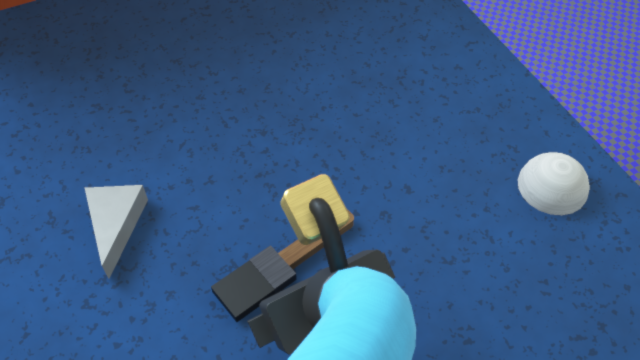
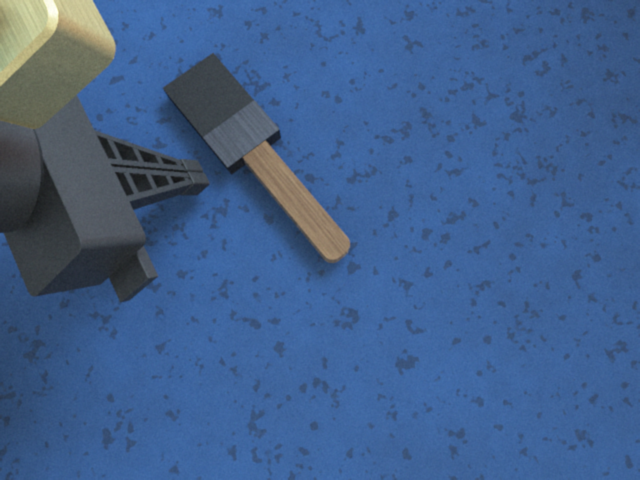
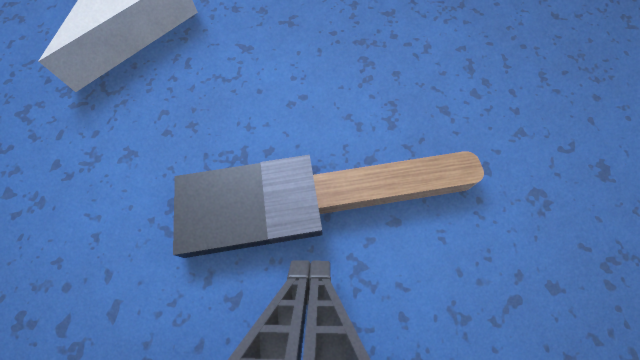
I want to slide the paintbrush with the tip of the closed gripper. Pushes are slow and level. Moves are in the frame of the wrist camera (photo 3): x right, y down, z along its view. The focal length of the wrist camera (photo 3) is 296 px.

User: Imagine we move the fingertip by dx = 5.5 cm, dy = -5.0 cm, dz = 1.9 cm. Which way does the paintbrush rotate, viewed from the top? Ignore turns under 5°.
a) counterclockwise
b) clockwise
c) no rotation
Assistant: a
